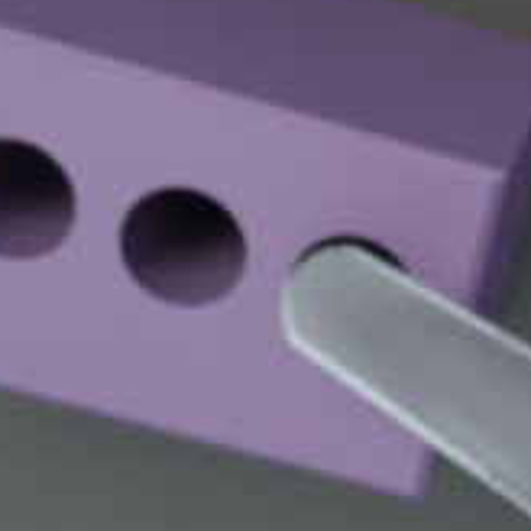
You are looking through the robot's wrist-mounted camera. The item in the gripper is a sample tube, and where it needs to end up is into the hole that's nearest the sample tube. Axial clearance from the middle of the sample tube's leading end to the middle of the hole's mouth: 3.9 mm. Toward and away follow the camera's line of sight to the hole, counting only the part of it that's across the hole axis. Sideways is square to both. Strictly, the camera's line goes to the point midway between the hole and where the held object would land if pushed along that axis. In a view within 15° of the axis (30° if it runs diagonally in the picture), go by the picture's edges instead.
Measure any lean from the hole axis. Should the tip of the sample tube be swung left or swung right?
It should be swung right.

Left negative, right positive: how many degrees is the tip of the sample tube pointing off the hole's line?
-27°
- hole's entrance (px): [351, 294]
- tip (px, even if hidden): [334, 302]

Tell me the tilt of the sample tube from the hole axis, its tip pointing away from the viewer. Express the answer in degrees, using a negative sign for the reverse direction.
21

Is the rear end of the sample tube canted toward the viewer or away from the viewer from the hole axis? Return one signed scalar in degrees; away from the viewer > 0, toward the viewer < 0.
-21

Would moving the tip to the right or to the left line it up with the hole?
right
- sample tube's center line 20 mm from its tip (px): [422, 358]
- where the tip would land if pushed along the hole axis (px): [342, 289]
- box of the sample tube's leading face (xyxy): [282, 250, 384, 354]
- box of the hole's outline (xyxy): [288, 234, 413, 352]
